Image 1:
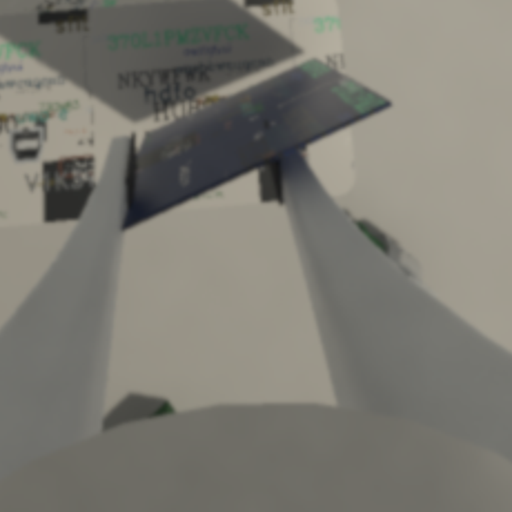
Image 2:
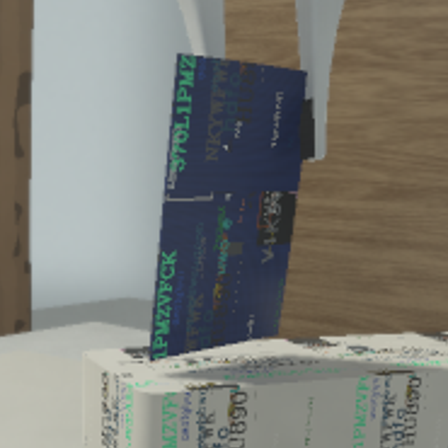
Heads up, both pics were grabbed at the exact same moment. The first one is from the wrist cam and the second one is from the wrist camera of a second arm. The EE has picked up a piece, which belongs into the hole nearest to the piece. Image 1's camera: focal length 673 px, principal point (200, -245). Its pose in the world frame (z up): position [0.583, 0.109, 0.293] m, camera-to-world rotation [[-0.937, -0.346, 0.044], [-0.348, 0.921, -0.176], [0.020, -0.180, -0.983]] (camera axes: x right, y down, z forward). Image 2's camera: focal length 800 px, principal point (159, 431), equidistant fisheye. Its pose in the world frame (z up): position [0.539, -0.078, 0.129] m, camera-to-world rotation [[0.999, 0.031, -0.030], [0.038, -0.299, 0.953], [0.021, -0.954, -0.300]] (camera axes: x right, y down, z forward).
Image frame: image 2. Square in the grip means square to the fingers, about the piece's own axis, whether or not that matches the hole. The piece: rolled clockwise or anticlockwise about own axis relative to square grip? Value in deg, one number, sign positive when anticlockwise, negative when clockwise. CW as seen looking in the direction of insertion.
17
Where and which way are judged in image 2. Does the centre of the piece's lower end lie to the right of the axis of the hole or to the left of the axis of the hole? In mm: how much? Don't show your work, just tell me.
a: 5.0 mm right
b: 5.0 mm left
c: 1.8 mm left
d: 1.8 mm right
a
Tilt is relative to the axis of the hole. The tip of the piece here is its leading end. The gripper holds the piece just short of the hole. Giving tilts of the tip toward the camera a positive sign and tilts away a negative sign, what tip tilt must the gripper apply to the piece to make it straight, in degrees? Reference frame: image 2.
+8°
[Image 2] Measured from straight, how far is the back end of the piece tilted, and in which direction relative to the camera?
8°, toward the camera
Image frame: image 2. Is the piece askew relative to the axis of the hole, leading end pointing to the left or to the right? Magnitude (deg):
5° left
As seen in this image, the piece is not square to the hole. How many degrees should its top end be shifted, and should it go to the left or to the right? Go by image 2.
5 degrees, to the left
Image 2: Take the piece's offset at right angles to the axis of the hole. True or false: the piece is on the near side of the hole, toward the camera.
True
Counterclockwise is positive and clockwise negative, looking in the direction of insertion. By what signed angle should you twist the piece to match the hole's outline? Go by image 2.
-18°
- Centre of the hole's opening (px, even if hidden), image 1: (235, 126)
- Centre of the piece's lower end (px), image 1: (232, 96)
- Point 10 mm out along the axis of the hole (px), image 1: (237, 139)
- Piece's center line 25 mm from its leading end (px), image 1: (236, 110)
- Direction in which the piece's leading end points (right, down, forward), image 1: [0.00, 0.33, 0.94]
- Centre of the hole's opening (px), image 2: (201, 357)
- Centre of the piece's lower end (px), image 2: (217, 347)
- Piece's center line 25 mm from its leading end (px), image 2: (227, 268)
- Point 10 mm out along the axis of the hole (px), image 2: (202, 326)
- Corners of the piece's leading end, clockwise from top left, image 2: (152, 359), (272, 335), (274, 336), (154, 360)
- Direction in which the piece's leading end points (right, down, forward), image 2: [-0.09, 0.90, 0.43]
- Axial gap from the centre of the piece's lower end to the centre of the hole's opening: 5.4 mm
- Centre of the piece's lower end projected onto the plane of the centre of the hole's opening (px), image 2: (217, 364)
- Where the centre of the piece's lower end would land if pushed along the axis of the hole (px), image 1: (230, 90)
